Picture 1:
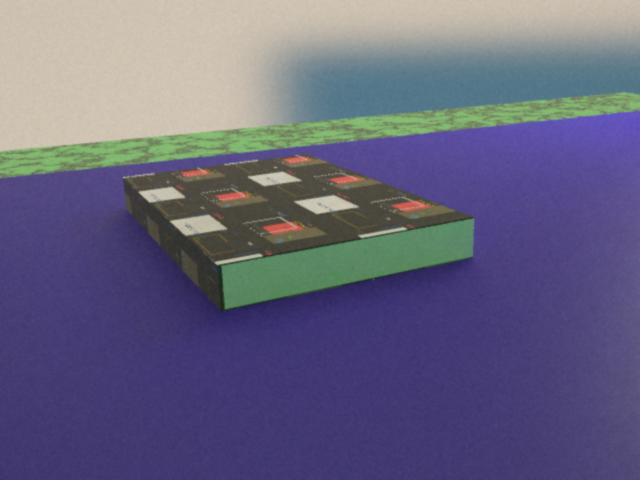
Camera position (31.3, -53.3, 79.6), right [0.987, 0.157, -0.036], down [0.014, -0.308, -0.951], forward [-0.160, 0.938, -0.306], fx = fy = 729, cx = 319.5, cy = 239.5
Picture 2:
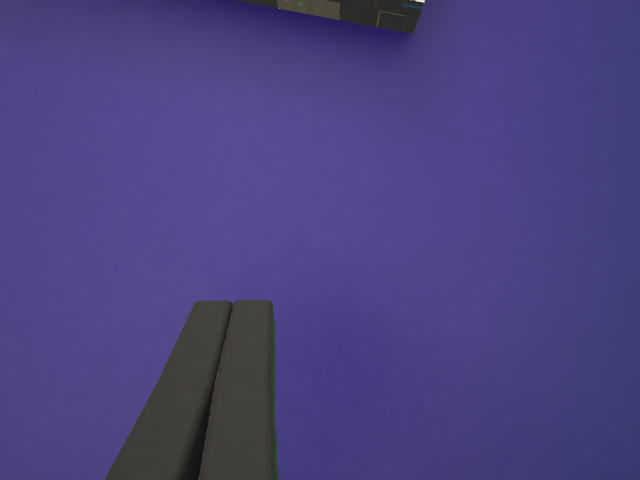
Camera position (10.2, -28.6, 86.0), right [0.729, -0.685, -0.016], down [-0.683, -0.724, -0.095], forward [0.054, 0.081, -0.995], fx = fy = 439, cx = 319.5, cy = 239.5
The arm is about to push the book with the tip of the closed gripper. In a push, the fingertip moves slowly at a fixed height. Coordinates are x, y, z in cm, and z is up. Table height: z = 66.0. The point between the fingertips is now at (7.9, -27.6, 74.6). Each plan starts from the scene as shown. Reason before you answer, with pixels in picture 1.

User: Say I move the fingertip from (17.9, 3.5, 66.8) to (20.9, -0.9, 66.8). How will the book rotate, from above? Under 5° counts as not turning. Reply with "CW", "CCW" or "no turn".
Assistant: Center of mass: (274, 212)
Path: (271, 171) to (298, 184)
Looking along the push, its line passes 5.0 cm left of the center of mass.
Pushing on the left turns it clockwise.
Answer: CW

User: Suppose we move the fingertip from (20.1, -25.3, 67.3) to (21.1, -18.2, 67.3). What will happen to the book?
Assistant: Center of mass: (274, 212)
Path: (176, 305) to (240, 253)
Looking along the push, its line passes 1.2 cm right of the center of mass.
Pushing on the right turns it counterclockwise.
Answer: It slides, and turns counterclockwise by about 10° (seen from above).

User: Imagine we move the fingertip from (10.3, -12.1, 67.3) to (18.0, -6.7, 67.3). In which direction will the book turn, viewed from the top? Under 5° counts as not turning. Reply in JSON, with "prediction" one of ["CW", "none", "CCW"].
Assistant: Center of mass: (274, 212)
Path: (100, 219) to (240, 198)
Looking along the push, its line passes 4.3 cm left of the center of mass.
Pushing on the left turns it clockwise.
Answer: {"prediction": "CW"}

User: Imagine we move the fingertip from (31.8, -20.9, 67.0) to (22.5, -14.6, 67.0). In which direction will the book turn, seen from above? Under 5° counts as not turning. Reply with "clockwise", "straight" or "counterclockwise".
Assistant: Center of mass: (274, 212)
Path: (448, 282) to (281, 238)
Looking along the push, its line passes 3.1 cm left of the center of mass.
Pushing on the left turns it clockwise.
Answer: clockwise
